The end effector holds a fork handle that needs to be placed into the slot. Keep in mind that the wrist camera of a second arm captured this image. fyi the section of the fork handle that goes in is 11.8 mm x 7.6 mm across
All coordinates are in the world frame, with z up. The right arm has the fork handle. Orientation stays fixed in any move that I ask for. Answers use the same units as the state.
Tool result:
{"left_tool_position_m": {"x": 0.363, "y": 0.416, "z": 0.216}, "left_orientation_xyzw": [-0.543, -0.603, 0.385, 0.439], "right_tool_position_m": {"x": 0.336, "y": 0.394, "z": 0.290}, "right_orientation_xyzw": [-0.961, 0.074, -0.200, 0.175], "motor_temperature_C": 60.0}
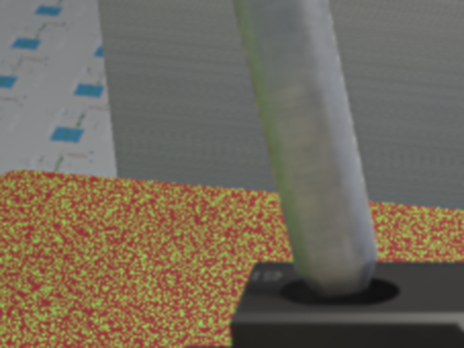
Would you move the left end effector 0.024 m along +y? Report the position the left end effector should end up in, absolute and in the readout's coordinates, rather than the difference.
{"x": 0.363, "y": 0.440, "z": 0.216}
